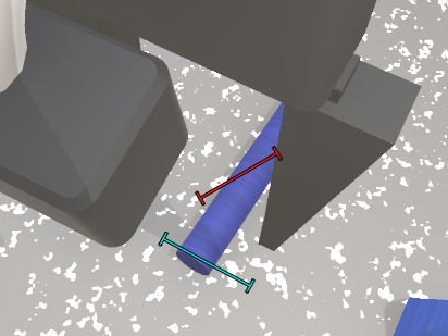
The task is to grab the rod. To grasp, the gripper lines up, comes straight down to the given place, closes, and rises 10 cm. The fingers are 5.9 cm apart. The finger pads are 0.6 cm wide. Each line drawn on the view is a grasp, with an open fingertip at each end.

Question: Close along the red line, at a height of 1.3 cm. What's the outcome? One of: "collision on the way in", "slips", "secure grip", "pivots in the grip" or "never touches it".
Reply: collision on the way in
